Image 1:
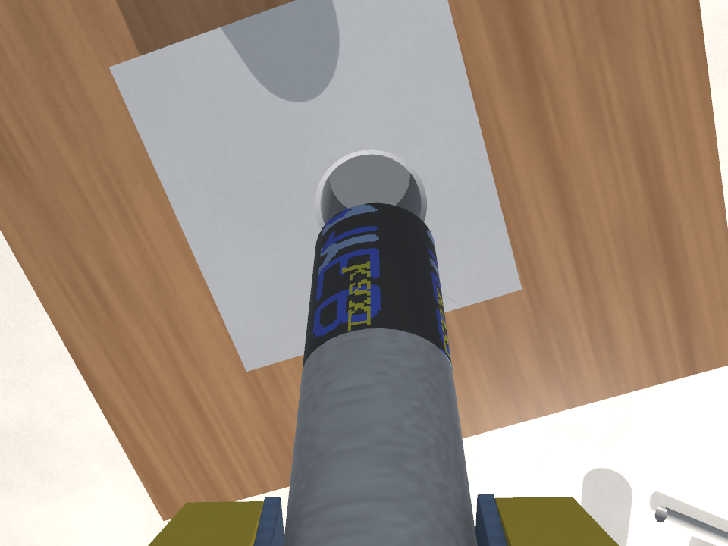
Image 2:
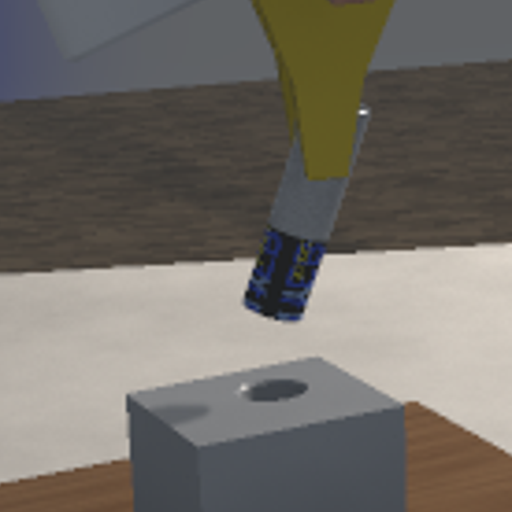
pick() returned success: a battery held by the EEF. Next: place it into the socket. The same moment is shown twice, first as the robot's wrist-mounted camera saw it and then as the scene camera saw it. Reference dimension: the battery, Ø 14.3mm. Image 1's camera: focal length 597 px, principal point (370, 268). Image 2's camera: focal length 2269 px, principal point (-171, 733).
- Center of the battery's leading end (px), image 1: (375, 250)
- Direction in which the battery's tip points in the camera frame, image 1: [0.00, -0.64, 0.77]
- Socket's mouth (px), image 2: (271, 390)
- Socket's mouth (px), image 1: (370, 206)
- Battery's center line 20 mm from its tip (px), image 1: (377, 382)
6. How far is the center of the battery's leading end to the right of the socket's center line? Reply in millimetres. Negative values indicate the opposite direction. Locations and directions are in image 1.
0.3
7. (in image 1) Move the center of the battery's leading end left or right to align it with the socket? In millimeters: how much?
Left, 0.3 mm
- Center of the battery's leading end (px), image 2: (271, 312)
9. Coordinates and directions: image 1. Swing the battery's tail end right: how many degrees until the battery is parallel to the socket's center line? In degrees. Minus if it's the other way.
0
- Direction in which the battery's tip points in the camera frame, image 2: [-0.22, 0.87, 0.45]
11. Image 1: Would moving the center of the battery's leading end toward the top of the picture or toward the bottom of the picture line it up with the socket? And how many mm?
Up, 0.7 mm
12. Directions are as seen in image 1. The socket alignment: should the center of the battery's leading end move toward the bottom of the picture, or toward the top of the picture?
Up
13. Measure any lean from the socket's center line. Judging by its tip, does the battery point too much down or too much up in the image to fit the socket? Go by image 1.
up
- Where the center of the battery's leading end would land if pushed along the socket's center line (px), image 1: (373, 211)
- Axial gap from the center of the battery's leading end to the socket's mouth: 18.9 mm
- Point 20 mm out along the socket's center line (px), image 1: (372, 247)
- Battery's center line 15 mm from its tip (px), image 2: (291, 250)
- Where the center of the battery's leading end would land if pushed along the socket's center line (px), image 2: (275, 389)
